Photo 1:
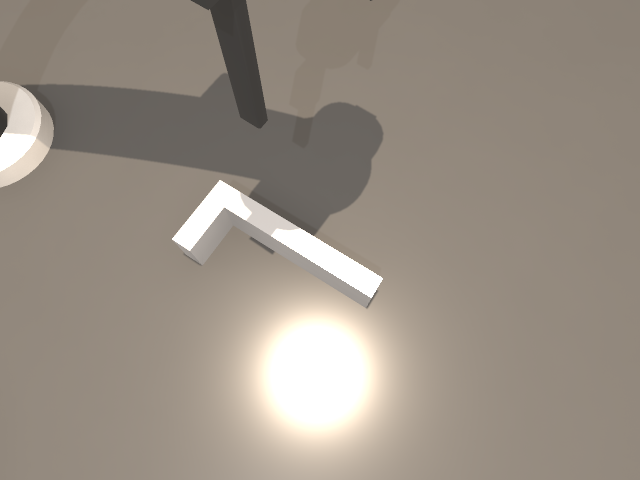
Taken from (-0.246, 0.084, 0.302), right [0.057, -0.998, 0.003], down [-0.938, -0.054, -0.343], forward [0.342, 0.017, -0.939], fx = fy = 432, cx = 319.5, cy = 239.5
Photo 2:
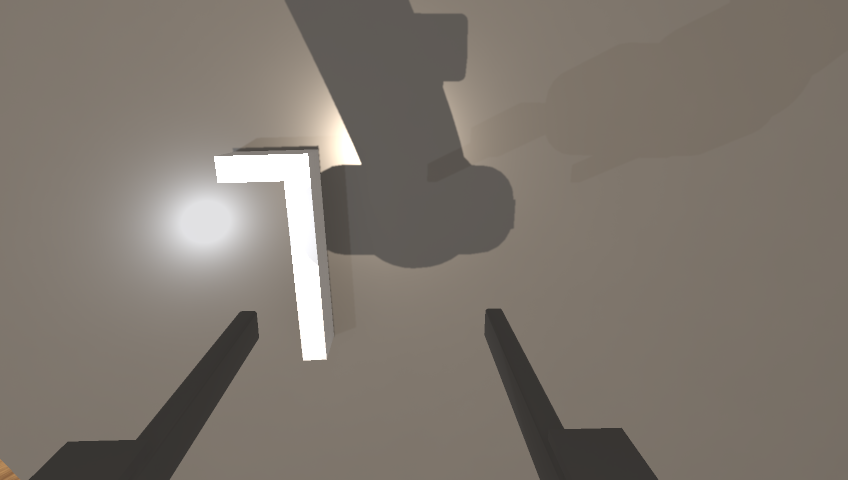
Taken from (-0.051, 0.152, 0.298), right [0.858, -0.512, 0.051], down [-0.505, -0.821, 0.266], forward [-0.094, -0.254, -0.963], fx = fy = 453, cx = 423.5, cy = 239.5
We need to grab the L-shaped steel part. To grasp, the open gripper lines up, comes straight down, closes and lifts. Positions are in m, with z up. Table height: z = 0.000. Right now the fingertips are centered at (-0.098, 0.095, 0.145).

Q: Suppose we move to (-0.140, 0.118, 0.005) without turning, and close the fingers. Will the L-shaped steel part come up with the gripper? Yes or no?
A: Yes

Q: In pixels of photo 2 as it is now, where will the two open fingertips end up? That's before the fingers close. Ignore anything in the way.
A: (248, 233) and (373, 233)
